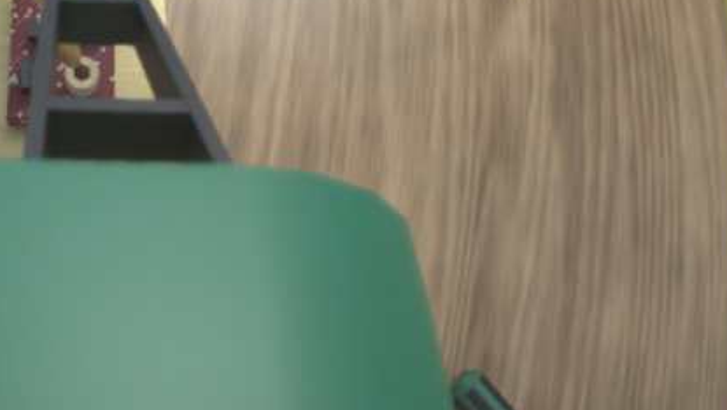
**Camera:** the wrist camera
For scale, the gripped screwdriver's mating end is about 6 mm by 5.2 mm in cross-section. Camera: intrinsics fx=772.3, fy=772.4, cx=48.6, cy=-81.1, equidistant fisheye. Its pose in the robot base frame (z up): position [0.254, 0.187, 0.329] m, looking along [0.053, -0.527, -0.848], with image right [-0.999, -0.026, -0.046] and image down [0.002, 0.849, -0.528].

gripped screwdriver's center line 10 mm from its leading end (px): [69, 50]
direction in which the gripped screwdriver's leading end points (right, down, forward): [0.14, 0.46, 0.88]
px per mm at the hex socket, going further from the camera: 3.0
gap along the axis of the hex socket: 10.6 mm
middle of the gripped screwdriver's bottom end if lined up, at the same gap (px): [81, 60]
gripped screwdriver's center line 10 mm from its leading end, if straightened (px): [72, 47]
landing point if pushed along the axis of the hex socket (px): [73, 72]

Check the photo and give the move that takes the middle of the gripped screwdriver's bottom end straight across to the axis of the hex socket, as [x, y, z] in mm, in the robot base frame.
[-2.6, 0.0, 0.0]

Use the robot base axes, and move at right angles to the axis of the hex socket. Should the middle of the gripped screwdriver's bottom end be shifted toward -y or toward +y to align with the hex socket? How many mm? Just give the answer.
0.0 mm

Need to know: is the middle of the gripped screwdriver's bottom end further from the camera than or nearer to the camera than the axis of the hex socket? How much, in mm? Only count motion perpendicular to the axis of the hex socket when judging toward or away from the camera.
0.1 mm further

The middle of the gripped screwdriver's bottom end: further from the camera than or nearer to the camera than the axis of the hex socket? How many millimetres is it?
0.1 mm further

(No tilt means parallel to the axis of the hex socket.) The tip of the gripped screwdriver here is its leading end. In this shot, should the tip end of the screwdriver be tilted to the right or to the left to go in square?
It should be tilted to the left.

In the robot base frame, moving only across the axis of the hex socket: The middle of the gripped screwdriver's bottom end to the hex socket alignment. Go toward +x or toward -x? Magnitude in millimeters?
2.6 mm -x

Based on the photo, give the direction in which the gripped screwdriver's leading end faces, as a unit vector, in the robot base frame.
[-0.10, -0.08, -0.99]
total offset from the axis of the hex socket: 2.6 mm
